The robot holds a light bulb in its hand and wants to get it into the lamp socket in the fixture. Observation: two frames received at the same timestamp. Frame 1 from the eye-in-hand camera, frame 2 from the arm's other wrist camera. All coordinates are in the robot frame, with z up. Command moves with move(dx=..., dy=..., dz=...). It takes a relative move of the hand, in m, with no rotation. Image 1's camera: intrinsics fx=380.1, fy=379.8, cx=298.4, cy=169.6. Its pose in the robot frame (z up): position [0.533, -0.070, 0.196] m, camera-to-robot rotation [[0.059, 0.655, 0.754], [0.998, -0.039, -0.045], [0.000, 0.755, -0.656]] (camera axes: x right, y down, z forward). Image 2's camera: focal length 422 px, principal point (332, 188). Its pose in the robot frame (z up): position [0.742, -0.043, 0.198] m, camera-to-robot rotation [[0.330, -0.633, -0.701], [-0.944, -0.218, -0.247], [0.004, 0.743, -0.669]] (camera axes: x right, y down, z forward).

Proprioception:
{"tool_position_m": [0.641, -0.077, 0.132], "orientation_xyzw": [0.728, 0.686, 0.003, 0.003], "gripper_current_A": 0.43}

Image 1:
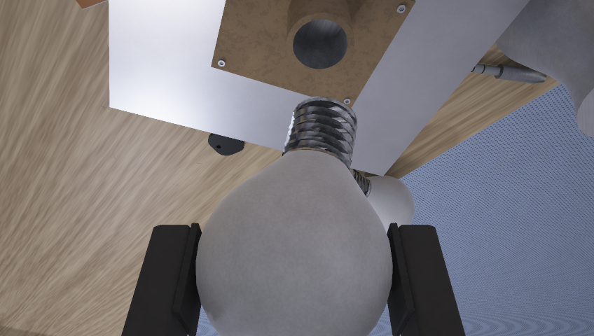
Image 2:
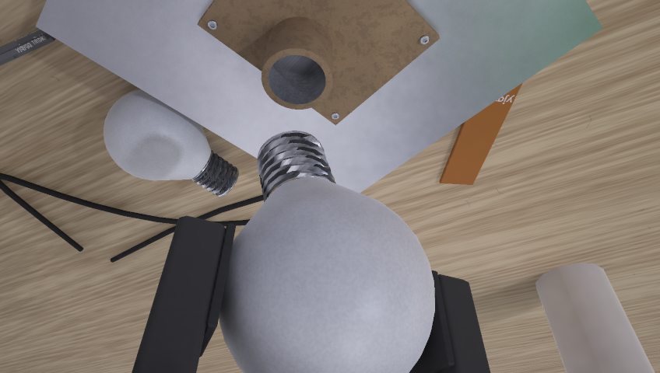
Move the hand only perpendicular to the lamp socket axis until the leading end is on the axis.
move(dx=-0.001, dy=0.000, dz=0.000)
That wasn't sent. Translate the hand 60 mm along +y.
move(dx=0.000, dy=0.060, dz=0.000)
